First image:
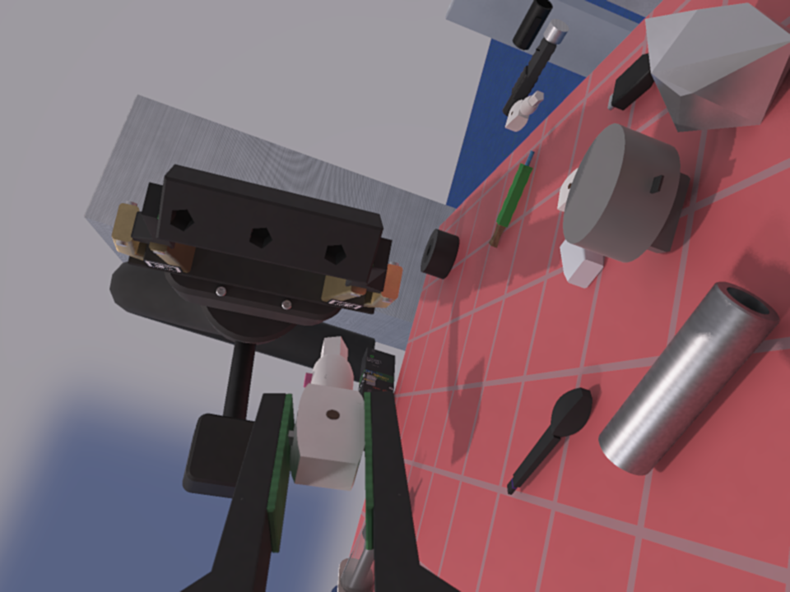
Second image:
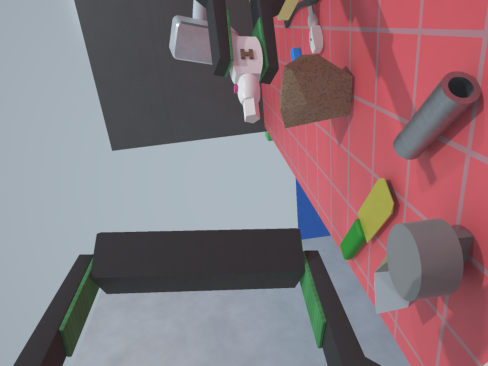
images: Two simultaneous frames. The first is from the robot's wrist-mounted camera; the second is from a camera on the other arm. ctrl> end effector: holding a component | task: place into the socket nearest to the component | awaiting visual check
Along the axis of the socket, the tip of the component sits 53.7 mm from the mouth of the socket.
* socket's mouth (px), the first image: [335, 254]
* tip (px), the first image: [334, 346]
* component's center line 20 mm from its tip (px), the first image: [331, 392]
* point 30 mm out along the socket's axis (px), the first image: [337, 291]
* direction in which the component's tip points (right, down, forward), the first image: [-0.05, -0.48, 0.87]
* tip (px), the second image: [252, 118]
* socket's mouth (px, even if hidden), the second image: [259, 237]
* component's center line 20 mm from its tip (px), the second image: [248, 83]
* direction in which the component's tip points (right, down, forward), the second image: [0.08, 0.90, -0.44]
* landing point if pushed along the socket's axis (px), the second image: [260, 231]
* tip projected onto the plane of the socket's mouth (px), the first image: [330, 267]

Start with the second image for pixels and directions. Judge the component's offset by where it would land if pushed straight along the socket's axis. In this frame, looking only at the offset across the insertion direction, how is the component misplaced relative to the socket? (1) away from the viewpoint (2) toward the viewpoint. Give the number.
2

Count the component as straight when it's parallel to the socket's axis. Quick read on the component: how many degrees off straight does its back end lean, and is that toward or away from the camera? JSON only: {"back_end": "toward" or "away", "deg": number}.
{"back_end": "toward", "deg": 4}

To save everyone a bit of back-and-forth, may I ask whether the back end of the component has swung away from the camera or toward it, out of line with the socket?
Toward

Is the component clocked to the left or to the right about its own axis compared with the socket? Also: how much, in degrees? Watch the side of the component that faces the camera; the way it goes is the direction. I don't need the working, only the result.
3° right

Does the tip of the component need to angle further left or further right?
Further left

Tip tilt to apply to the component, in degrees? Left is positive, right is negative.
+2°

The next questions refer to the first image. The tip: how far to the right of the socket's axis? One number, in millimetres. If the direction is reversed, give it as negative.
-1.7

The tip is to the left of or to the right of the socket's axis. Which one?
left

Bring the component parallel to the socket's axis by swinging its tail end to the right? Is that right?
yes
